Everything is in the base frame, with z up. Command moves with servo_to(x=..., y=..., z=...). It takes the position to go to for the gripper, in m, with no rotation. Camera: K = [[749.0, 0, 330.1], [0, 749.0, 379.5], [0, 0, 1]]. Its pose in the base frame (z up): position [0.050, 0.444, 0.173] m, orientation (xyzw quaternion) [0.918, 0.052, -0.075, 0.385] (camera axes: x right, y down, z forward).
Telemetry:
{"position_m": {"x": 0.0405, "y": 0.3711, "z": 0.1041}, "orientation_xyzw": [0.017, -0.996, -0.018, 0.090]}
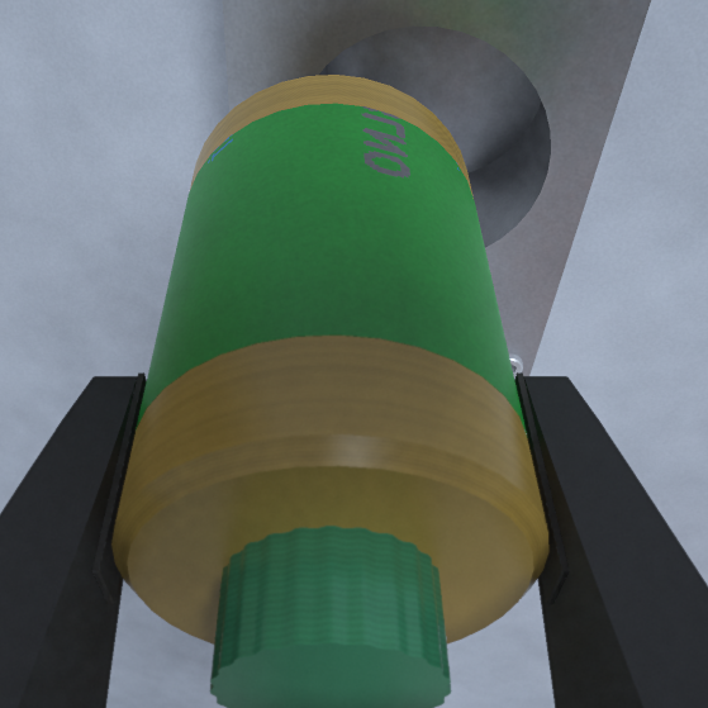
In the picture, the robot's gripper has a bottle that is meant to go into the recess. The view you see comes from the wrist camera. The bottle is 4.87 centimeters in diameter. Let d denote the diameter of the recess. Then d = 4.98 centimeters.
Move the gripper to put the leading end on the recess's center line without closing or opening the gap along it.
servo_to(x=0.0544, y=0.3705, z=0.1041)
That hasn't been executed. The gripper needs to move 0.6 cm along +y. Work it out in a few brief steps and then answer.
Now at {"x": 0.0405, "y": 0.3711, "z": 0.1041}
Move by {"x": 0.0000, "y": 0.0060, "z": 0.0000}
x: 0.0405 + 0.0000 = 0.0405
y: 0.3711 + 0.0060 = 0.3771
z: 0.1041 + 0.0000 = 0.1041
Answer: servo_to(x=0.0405, y=0.3771, z=0.1041)
